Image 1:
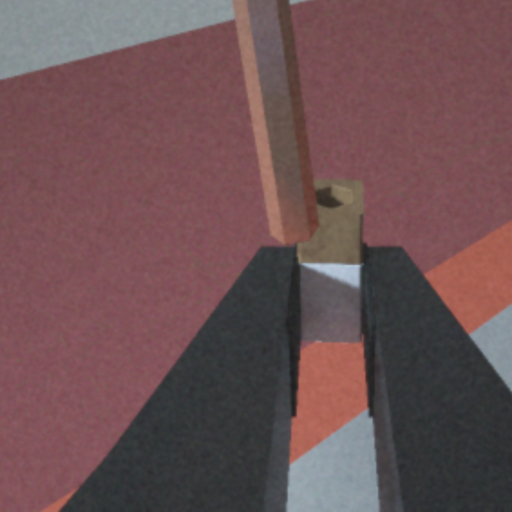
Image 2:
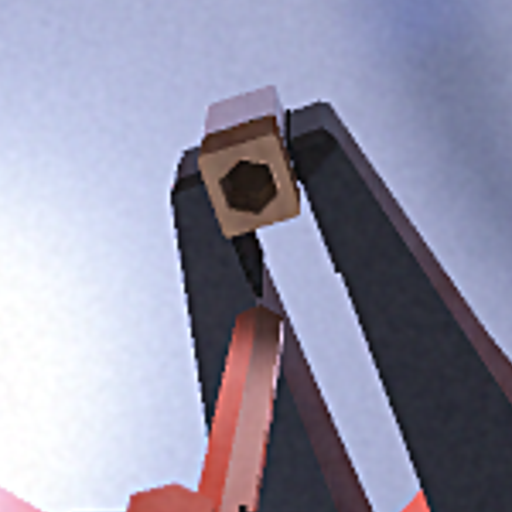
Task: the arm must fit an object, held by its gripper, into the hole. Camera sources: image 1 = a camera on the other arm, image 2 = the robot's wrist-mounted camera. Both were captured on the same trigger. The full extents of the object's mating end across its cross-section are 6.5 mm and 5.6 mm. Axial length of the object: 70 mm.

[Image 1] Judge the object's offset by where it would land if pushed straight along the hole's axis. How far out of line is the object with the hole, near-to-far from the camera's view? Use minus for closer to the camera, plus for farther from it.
-16 mm

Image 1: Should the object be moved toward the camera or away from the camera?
away from the camera

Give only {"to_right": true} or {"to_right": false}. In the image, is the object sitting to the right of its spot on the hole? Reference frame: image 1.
{"to_right": false}

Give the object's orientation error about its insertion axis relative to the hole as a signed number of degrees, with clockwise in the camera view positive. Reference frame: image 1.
18.5°

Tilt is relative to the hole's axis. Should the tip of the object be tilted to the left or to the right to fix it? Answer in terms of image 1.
The tip should be tilted to the left.

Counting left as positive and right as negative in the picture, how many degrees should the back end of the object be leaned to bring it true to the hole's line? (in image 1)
-5.8°

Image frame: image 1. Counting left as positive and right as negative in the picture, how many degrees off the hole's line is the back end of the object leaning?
5.8°
